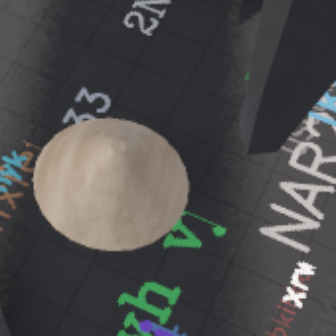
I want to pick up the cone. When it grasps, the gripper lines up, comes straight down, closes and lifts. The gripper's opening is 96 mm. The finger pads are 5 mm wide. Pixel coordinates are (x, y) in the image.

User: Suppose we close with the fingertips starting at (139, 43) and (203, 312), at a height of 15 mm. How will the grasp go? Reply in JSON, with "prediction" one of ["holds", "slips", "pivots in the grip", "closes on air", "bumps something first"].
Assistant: {"prediction": "closes on air"}
